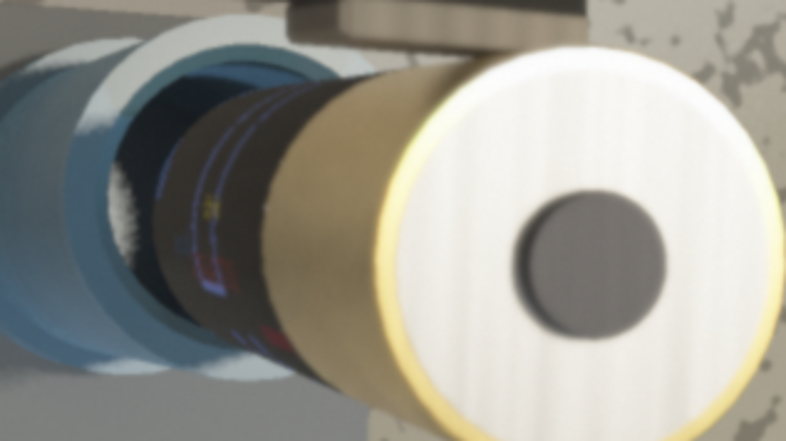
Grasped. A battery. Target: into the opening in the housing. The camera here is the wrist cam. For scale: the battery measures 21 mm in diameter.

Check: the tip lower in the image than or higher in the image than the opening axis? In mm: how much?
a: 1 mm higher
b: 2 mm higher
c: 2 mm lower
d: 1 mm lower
c

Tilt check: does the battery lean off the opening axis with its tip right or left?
right

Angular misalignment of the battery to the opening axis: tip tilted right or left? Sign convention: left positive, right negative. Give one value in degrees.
-4

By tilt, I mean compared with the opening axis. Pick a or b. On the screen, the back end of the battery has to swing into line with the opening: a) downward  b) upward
b

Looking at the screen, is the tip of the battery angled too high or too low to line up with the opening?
Too high

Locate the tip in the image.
(292, 221)

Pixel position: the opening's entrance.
(253, 197)

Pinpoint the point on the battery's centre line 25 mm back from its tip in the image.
(368, 232)

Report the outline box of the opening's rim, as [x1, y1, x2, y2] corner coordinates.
[112, 59, 386, 334]

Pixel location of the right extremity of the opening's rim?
(387, 198)

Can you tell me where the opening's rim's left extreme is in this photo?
(112, 196)

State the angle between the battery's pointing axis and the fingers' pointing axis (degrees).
68

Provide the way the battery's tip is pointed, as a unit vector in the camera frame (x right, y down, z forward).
[-0.41, -0.04, 0.91]

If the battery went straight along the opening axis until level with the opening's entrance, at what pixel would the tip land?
(253, 222)
